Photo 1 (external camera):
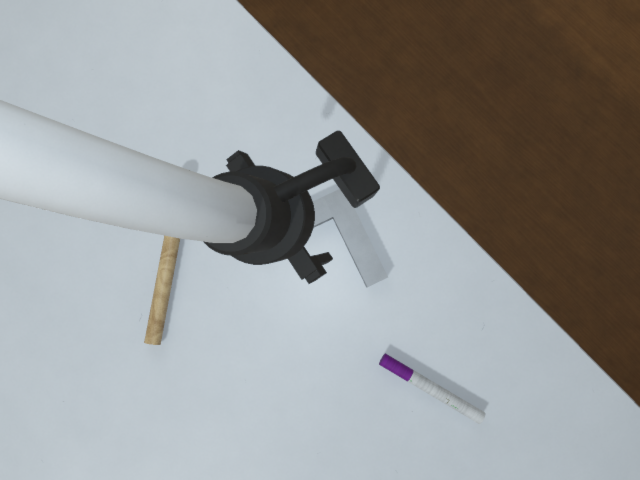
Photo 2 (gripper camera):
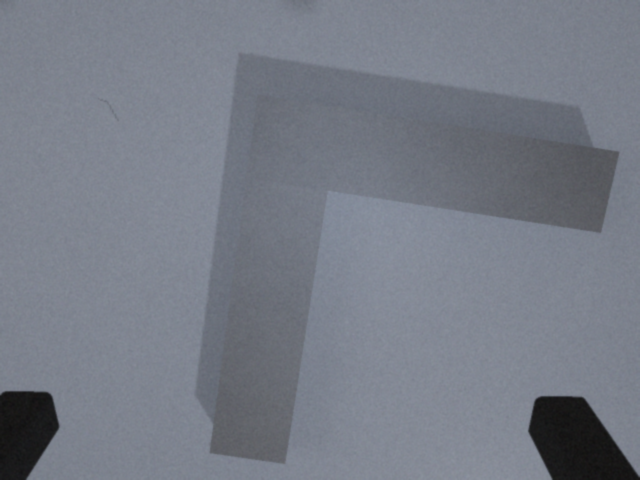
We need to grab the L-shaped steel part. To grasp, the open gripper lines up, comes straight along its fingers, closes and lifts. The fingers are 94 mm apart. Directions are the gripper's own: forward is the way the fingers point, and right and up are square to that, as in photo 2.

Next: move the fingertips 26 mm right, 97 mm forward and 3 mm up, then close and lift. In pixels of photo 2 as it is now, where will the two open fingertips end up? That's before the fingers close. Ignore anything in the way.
(250, 221) and (505, 224)

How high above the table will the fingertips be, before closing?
10 mm

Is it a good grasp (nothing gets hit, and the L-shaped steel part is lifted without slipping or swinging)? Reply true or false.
false

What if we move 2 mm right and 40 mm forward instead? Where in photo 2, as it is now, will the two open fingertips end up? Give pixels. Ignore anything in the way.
(132, 308) and (482, 312)

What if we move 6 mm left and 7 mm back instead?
(5, 435) and (509, 439)

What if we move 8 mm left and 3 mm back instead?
(8, 422) and (496, 426)
